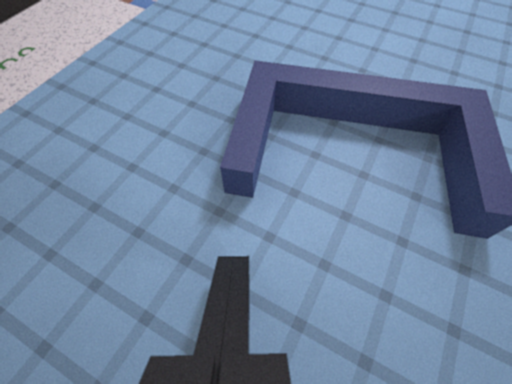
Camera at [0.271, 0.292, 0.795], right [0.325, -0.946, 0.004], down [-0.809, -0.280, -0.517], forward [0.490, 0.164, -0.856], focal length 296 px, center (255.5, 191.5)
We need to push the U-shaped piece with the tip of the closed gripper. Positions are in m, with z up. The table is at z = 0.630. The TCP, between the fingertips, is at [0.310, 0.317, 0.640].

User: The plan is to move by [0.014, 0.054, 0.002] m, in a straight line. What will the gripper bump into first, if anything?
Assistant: Nothing

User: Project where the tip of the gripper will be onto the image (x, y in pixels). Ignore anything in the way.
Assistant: [155, 216]

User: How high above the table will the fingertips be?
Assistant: 0.012 m

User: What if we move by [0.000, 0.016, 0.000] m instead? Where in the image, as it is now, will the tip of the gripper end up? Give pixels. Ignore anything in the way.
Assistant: [207, 260]
